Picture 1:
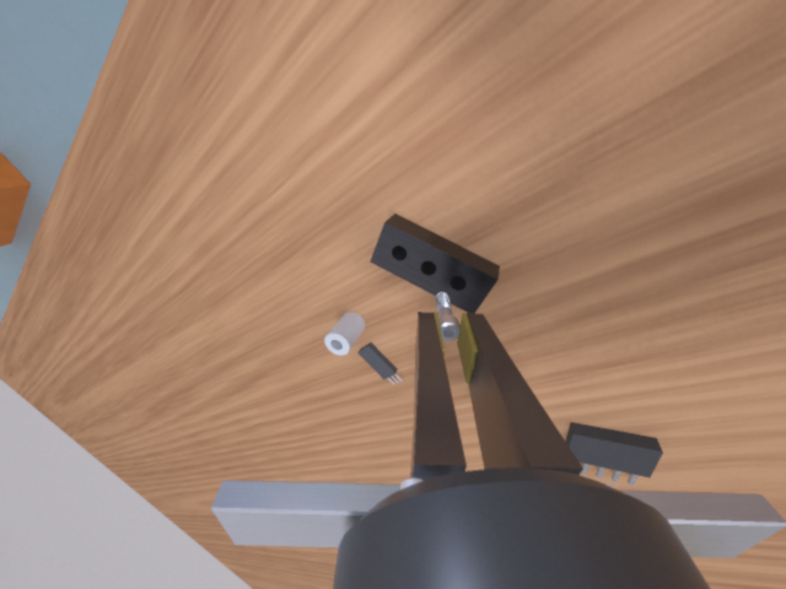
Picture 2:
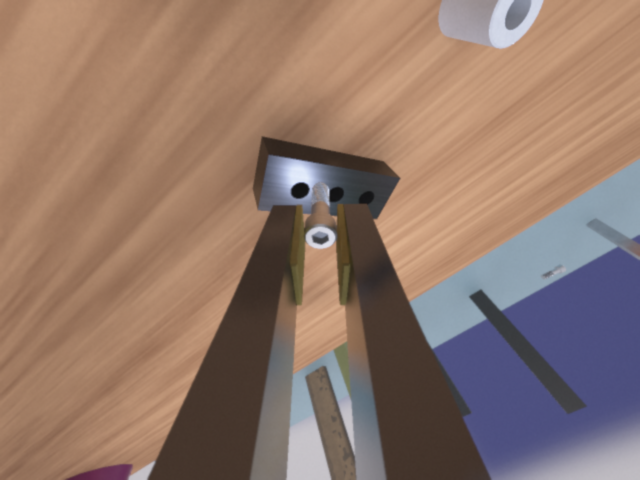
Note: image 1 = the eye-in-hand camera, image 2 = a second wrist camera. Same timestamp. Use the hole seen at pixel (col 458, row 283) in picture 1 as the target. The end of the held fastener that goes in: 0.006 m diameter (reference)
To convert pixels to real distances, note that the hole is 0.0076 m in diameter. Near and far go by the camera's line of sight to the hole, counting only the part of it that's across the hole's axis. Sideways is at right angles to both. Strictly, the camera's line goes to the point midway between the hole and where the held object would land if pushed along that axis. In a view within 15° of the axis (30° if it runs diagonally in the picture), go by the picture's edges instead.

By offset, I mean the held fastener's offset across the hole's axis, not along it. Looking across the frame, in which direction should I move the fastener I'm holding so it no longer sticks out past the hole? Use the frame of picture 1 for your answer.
To the right.
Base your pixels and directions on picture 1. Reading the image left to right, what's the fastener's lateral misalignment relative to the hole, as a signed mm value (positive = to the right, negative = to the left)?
-4.6 mm
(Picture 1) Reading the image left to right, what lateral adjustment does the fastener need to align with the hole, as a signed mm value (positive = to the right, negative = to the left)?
+4.6 mm
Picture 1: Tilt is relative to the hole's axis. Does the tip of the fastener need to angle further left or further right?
Further right
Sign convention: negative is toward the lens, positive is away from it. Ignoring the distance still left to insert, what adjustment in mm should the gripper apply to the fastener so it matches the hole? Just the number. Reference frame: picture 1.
-5.3
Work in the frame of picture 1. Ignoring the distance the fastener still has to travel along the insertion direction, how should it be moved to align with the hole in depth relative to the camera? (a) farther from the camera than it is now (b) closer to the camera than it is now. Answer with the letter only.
b
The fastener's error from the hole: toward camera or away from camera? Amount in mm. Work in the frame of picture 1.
Away from camera, 5.3 mm.
